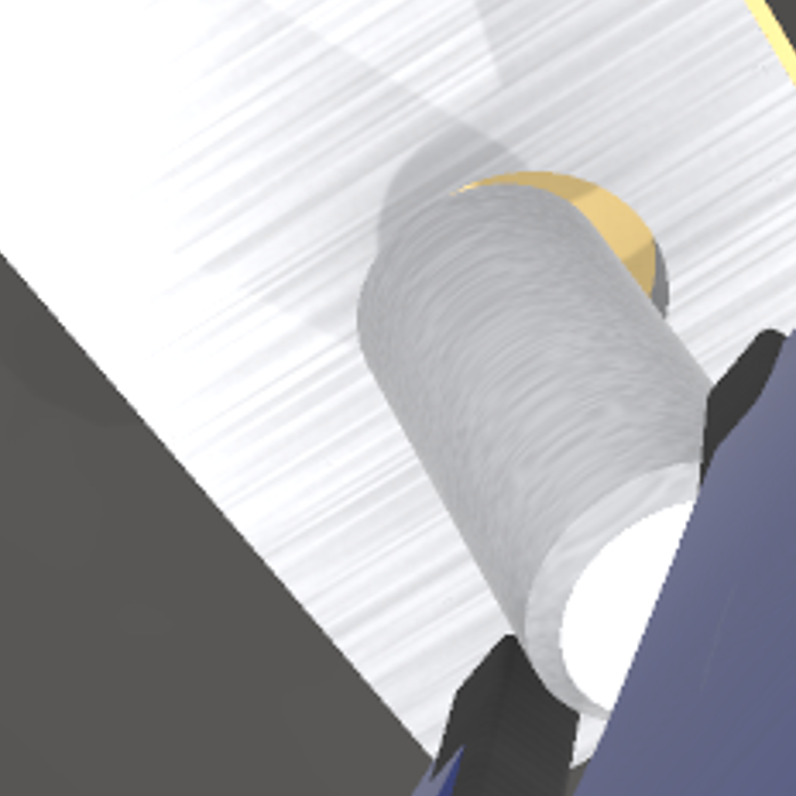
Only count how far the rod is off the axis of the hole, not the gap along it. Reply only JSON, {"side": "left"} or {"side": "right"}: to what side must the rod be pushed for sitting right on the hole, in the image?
{"side": "right"}
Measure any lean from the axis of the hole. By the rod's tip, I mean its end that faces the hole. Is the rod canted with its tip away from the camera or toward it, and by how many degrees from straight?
Tip toward the camera, 5°
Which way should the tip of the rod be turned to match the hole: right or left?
Right
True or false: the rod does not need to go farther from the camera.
False
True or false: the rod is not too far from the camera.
True
